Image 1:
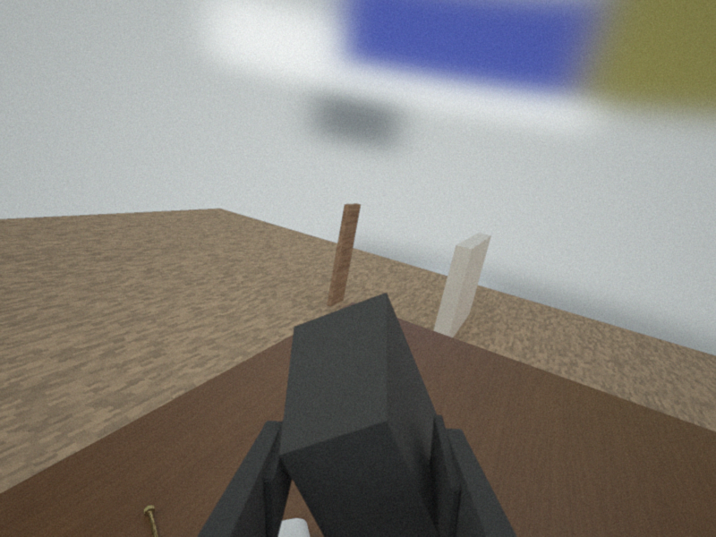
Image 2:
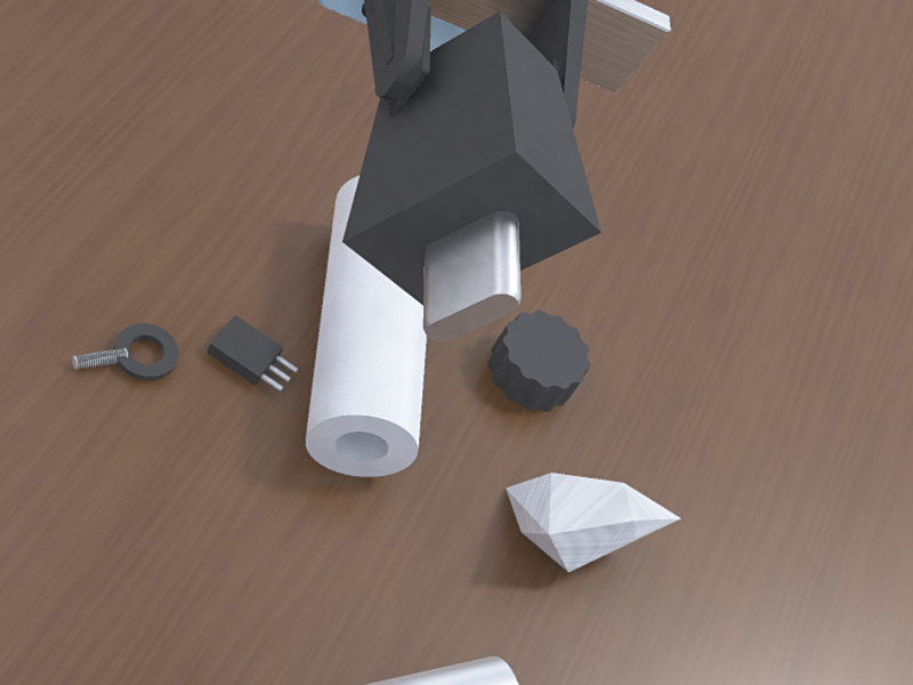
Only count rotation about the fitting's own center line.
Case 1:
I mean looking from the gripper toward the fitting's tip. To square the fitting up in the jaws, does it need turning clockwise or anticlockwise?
Clockwise
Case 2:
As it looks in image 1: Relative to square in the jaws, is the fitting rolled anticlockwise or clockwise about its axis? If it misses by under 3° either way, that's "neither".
Anticlockwise
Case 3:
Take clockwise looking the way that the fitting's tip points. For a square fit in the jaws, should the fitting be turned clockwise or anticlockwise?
Clockwise
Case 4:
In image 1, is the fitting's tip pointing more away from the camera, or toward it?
Away
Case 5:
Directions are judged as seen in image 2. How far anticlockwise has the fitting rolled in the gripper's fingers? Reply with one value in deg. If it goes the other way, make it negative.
-24
